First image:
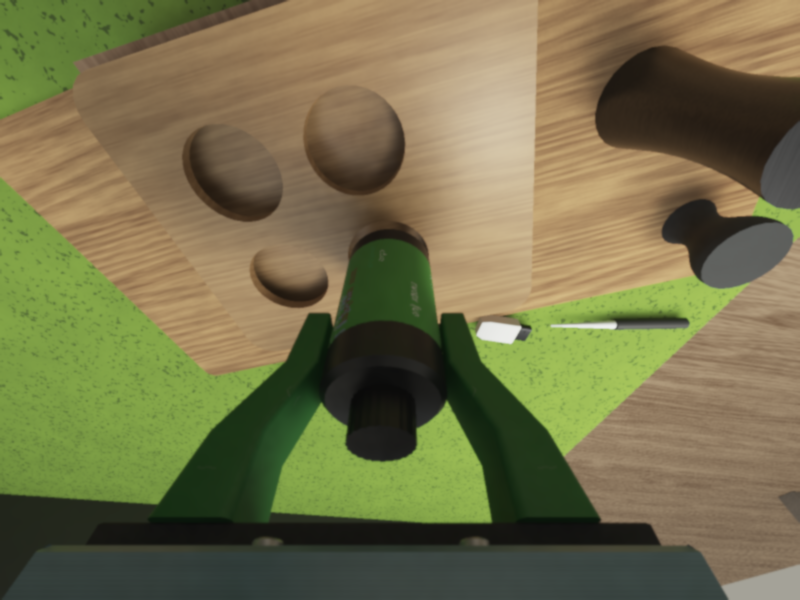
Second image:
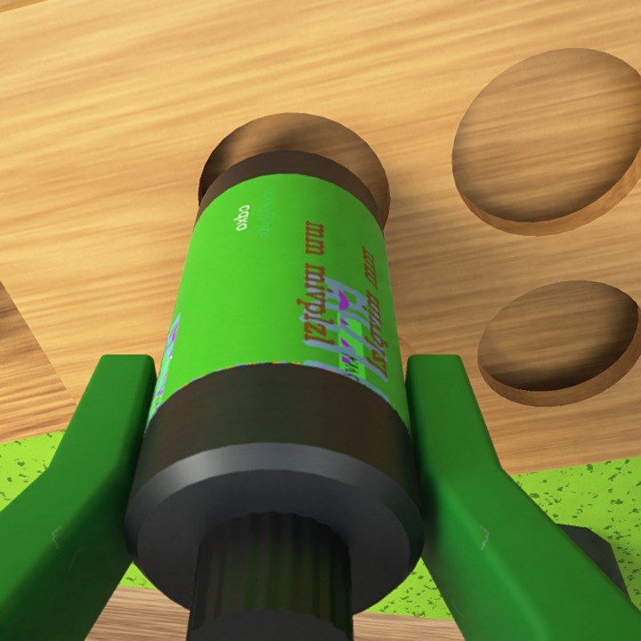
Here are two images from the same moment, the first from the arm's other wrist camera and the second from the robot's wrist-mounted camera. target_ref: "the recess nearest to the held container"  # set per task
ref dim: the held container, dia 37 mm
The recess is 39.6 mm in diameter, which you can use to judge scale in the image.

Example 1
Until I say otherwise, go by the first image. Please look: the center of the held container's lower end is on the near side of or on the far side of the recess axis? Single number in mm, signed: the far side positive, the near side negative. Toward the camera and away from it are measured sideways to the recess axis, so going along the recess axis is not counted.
-1.9
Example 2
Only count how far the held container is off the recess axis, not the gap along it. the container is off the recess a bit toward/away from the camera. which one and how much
toward, 1.9 mm
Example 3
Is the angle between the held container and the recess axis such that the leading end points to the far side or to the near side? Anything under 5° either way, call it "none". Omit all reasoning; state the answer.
none
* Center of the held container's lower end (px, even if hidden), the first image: [389, 263]
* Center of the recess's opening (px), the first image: [388, 258]
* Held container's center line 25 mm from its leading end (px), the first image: [388, 296]
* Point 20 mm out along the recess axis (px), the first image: [387, 282]
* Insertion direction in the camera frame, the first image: [0.00, -0.62, 0.78]
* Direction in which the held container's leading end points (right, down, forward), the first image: [0.00, -0.62, 0.78]
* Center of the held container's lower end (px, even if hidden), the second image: [289, 231]
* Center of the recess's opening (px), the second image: [294, 204]
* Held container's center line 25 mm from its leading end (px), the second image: [285, 307]
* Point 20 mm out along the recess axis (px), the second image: [292, 258]
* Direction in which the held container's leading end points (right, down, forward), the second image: [0.00, -0.63, 0.78]
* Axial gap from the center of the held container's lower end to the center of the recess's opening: 7.4 mm
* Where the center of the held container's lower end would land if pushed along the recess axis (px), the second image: [290, 212]
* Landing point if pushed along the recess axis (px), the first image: [390, 255]
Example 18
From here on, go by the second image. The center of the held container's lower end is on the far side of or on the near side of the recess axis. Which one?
Far side
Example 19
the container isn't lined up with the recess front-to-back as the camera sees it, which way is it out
back, away from the camera
